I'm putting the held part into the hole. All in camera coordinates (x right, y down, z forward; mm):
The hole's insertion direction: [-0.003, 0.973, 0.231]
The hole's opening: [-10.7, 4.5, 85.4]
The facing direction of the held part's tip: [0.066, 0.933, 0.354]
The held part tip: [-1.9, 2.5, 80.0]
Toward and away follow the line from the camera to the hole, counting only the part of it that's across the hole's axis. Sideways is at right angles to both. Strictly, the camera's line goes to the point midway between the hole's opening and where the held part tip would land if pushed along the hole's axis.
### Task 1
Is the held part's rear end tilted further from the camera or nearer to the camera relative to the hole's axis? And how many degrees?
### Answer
nearer, 7°
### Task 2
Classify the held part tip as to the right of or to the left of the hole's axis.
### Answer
right
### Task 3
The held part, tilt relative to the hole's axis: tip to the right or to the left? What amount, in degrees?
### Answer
right, 4°
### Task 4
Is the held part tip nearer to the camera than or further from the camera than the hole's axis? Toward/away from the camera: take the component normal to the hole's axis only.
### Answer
nearer
